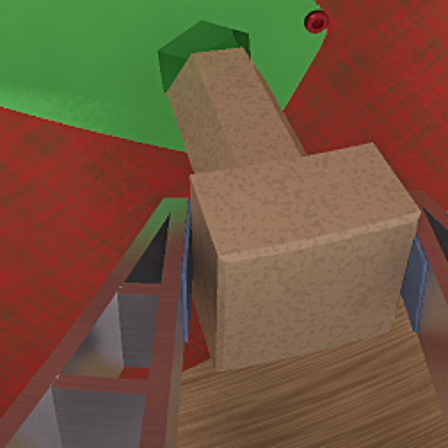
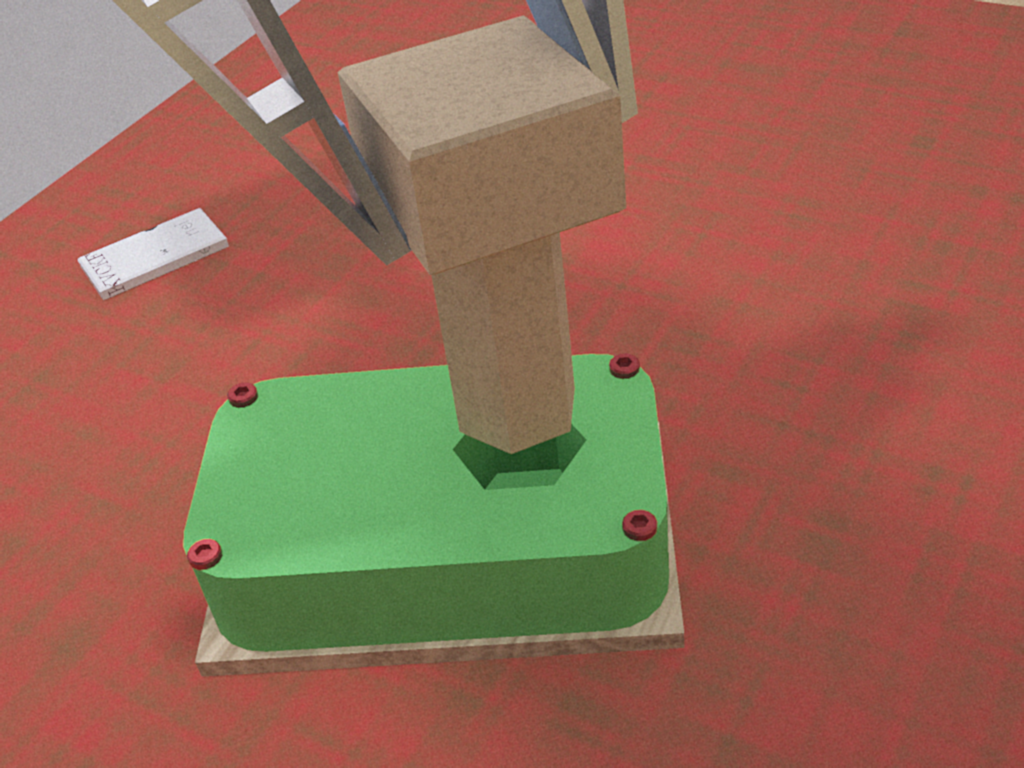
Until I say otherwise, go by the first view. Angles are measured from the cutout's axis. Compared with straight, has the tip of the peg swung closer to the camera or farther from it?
farther
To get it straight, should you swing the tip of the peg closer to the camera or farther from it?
closer
